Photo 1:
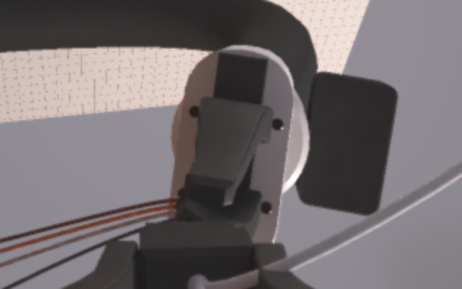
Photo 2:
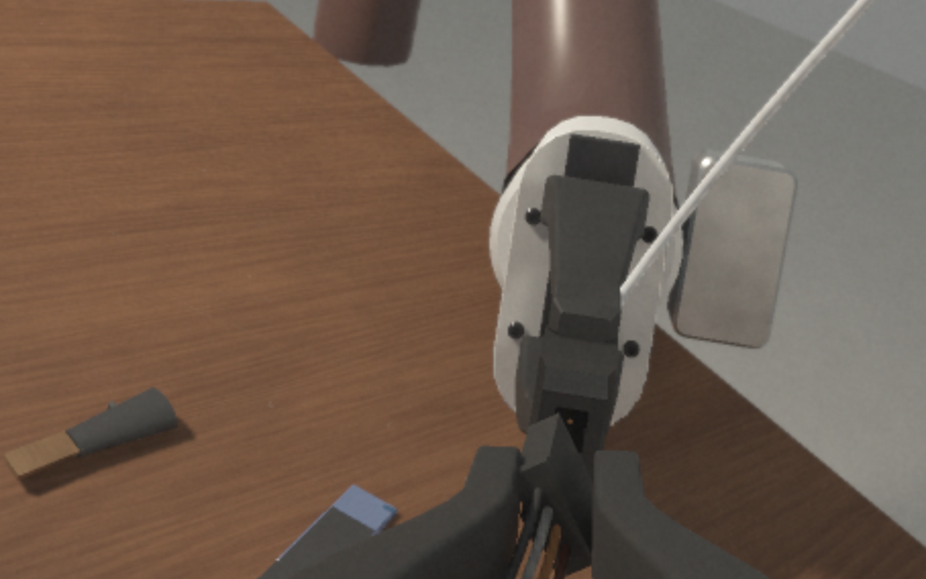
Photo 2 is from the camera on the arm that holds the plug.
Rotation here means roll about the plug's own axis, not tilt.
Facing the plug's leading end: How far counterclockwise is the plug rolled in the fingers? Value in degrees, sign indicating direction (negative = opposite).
-27

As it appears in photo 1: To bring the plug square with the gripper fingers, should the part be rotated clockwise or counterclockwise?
Counterclockwise
